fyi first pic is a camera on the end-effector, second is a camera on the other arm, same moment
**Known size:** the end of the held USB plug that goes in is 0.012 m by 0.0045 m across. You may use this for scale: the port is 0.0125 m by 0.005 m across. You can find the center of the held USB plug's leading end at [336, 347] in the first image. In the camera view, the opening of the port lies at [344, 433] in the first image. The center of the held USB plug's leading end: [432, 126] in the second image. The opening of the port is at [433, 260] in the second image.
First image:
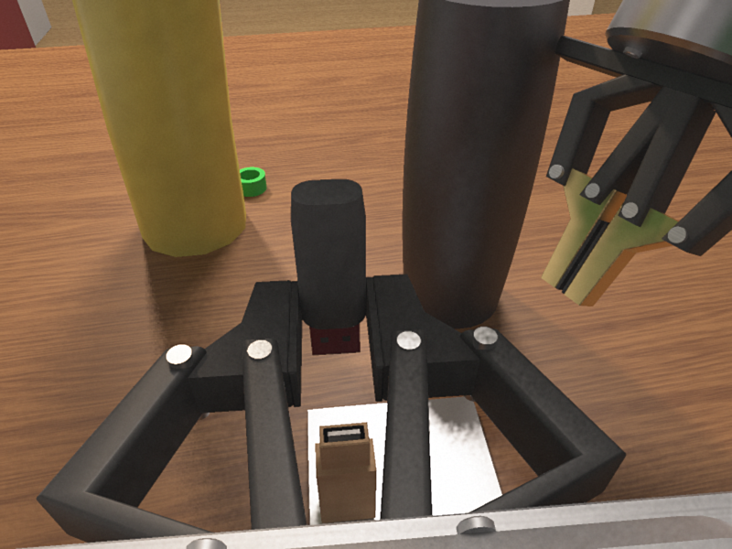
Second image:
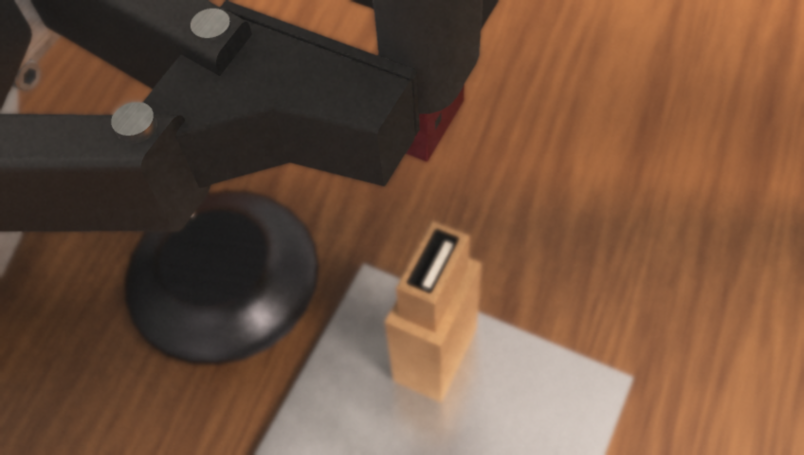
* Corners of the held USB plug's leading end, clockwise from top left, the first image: [312, 342], [359, 339], [360, 353], [312, 356]
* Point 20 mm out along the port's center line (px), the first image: [341, 393]
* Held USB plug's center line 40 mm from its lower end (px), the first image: [328, 216]
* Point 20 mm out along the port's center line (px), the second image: [431, 201]
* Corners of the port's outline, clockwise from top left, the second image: [435, 227], [460, 237], [431, 294], [405, 283]
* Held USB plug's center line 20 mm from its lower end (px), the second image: [430, 26]
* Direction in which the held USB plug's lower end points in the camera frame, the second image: [0.03, 0.50, 0.86]
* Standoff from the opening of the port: 38.9 mm
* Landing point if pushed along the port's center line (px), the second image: [435, 256]
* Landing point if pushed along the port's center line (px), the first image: [341, 434]
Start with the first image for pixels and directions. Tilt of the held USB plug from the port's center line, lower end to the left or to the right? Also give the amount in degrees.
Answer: 0°
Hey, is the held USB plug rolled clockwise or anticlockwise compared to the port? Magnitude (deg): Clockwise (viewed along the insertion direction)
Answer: Clockwise, 1°
